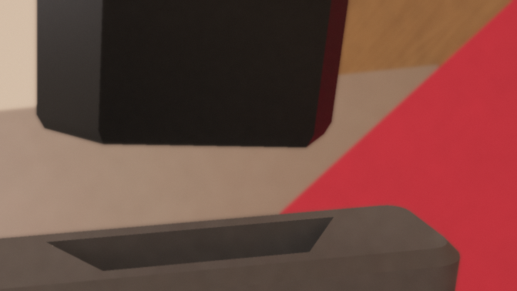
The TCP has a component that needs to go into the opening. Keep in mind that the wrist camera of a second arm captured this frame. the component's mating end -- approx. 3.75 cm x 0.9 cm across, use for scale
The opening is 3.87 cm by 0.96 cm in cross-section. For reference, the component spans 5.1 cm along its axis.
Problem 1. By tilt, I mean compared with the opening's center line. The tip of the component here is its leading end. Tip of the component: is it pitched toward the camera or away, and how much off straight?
Toward, 5°

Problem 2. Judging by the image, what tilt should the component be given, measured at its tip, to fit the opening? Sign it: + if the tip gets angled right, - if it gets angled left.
5°

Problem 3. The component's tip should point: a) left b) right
b
